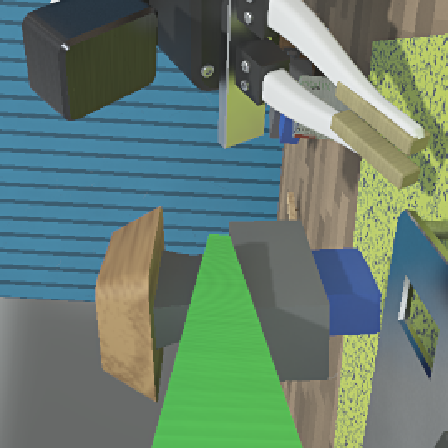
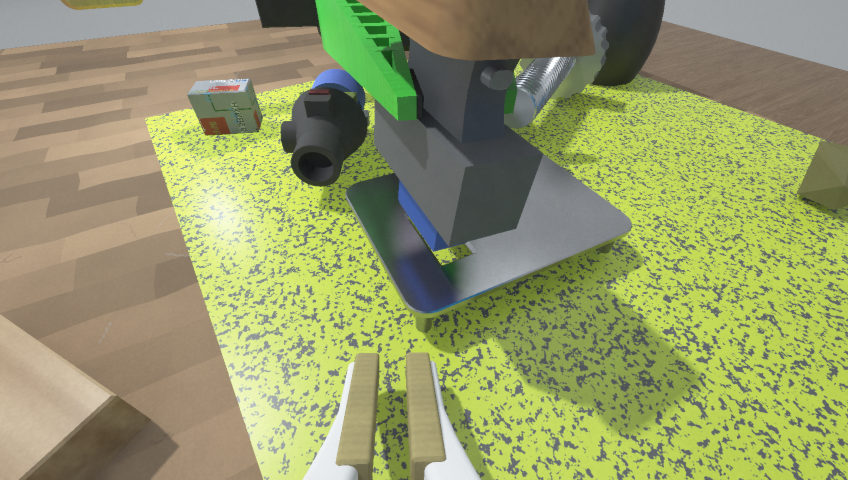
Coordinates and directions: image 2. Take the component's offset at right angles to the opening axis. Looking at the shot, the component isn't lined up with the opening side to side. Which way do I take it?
Right
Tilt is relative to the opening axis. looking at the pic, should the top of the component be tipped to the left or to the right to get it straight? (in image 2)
left
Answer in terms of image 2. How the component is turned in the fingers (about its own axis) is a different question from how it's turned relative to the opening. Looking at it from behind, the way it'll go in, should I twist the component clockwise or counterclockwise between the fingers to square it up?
clockwise
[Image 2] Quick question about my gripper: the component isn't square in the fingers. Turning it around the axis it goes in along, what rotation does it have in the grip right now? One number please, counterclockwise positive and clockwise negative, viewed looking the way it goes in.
16.5°
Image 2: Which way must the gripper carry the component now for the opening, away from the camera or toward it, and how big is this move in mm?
Away from the camera, 7.8 mm.
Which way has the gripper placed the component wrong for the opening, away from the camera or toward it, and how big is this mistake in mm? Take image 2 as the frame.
Toward the camera, 7.8 mm.
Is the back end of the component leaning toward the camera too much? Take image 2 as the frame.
No
